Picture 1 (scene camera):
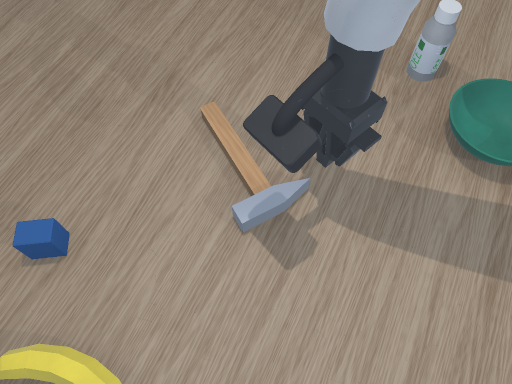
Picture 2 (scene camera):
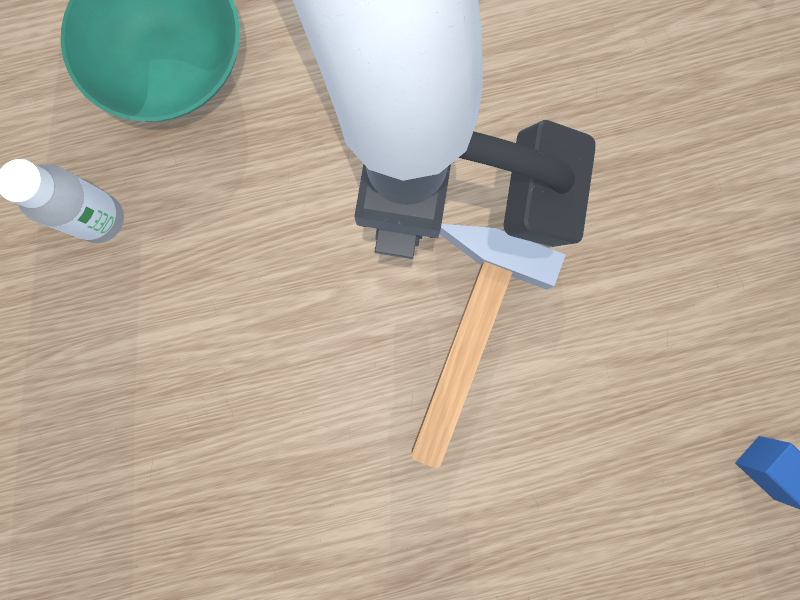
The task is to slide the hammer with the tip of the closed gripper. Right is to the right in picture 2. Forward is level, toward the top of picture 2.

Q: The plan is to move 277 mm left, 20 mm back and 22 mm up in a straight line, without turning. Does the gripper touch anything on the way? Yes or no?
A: Yes
